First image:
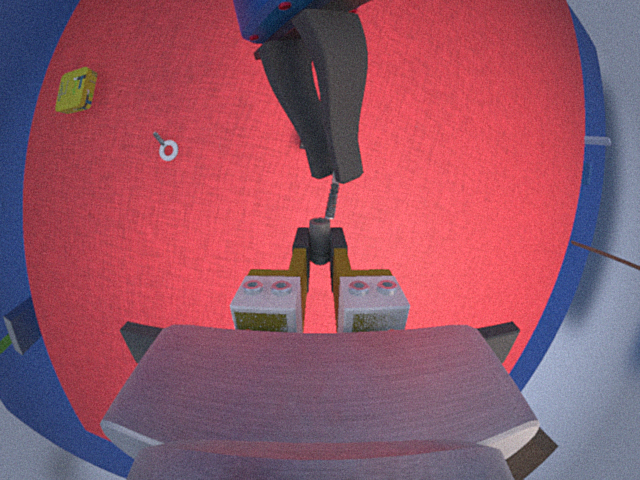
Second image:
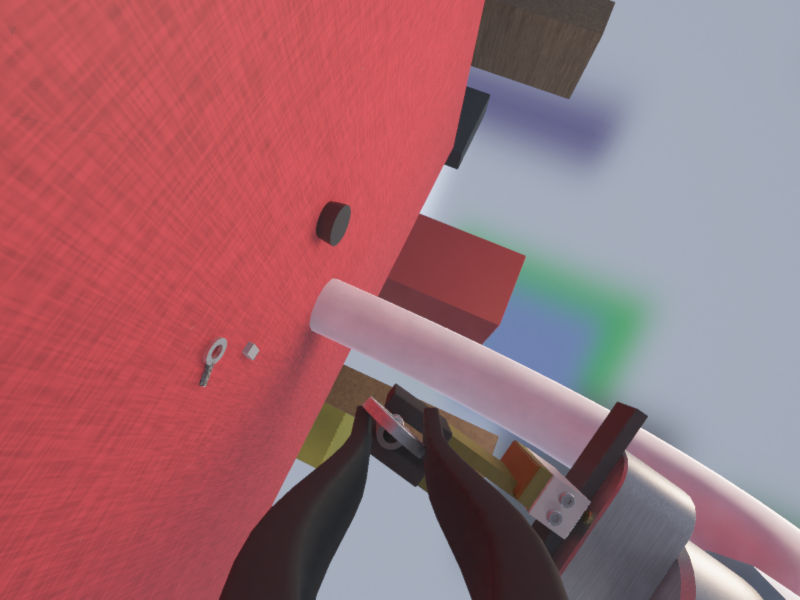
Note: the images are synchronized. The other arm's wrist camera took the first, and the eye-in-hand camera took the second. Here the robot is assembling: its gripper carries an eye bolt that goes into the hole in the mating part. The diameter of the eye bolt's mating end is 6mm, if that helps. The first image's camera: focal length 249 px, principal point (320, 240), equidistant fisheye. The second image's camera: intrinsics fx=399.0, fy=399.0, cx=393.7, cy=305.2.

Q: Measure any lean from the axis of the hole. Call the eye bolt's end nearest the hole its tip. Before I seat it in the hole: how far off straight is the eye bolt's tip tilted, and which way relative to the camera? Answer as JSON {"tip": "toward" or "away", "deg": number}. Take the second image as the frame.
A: {"tip": "away", "deg": 15}
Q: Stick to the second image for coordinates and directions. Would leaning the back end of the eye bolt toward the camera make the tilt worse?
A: Yes
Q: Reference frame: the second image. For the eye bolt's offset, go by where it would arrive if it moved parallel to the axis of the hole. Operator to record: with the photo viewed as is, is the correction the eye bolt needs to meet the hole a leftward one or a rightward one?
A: Leftward
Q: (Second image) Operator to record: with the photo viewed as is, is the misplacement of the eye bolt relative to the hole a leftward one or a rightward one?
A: Rightward
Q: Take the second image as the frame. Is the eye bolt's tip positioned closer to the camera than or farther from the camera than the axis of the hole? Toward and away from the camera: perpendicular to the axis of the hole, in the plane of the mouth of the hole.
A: Closer
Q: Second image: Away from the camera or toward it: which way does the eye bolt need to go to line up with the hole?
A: away
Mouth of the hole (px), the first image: (319, 220)
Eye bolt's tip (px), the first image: (329, 218)
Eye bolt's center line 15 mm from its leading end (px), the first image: (334, 189)
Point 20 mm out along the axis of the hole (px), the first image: (319, 183)
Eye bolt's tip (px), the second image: (395, 422)
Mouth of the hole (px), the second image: (391, 434)
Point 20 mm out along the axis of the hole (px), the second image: (393, 455)
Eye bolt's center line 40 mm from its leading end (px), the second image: (394, 428)
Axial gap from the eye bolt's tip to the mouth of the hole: 1 mm
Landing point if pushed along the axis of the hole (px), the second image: (395, 421)
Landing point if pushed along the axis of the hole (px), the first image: (329, 219)
